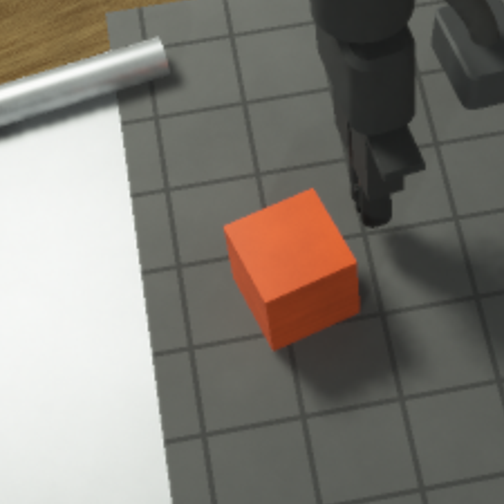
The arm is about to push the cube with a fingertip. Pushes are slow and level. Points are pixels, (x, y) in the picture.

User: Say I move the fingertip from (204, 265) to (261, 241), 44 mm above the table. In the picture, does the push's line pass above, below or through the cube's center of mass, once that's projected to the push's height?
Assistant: Above it

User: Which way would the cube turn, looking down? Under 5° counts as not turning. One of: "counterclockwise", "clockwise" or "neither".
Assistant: clockwise
